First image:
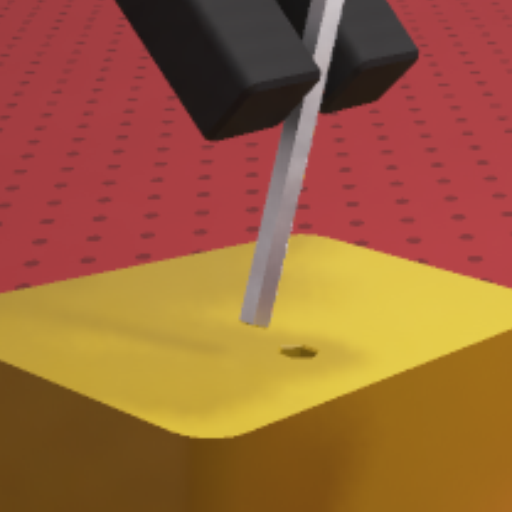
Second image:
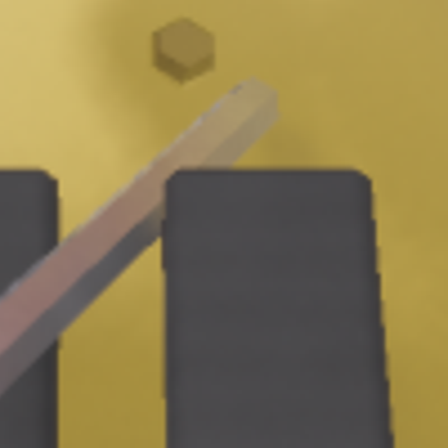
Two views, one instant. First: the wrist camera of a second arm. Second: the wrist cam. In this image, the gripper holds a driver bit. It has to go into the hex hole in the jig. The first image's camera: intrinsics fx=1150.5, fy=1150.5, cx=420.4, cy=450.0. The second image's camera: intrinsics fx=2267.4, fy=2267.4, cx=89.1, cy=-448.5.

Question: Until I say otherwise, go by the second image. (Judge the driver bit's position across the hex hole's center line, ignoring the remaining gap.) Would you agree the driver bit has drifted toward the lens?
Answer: No
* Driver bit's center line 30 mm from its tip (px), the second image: x=53, y=293
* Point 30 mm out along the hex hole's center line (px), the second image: x=135, y=238
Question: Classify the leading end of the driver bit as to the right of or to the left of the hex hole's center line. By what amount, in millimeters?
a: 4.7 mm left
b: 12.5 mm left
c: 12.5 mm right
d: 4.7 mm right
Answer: d
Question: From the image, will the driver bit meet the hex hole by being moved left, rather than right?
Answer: Yes
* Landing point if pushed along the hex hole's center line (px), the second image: x=258, y=87
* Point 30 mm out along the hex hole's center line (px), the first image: x=319, y=21
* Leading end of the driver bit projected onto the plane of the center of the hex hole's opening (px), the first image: x=252, y=355
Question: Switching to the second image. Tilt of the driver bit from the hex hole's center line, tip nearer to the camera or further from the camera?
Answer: Nearer
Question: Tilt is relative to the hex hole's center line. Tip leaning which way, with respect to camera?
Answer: Toward the camera.
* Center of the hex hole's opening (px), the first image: x=297, y=351
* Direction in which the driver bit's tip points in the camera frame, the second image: [0.37, -0.06, 0.93]
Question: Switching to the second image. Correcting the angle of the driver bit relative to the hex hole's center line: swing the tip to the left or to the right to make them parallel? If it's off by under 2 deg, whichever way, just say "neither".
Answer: Left
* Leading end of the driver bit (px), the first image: x=253, y=324
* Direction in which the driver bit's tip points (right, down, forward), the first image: [-0.25, 0.95, 0.18]
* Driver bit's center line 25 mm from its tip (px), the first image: x=316, y=52
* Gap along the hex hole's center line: 3.1 mm
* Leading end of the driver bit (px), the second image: x=256, y=102
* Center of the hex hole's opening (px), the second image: x=182, y=53
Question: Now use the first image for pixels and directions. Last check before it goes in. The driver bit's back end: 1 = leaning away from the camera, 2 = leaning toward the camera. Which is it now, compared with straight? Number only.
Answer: 1
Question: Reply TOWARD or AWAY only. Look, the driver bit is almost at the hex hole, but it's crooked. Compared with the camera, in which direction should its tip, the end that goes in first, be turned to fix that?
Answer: AWAY
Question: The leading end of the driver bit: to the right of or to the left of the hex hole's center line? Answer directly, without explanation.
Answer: Left
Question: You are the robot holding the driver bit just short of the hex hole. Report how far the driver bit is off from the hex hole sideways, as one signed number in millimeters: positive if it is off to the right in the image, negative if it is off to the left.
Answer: -4.2 mm
